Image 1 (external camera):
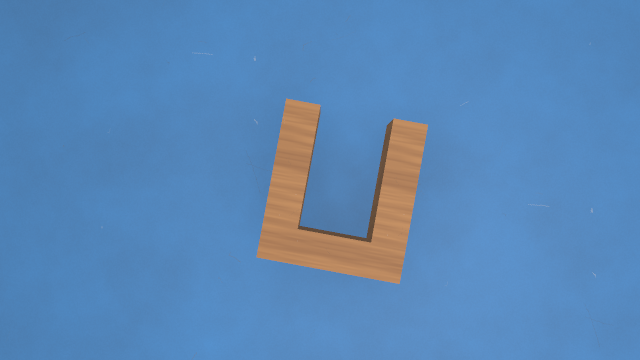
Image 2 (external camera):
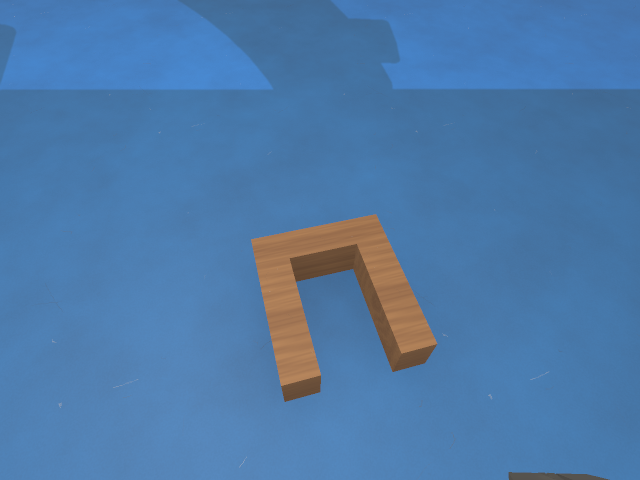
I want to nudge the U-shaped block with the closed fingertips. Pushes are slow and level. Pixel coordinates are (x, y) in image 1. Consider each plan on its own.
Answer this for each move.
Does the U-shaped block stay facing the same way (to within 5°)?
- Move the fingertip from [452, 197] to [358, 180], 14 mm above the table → No.
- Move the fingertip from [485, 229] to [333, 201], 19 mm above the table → Yes.
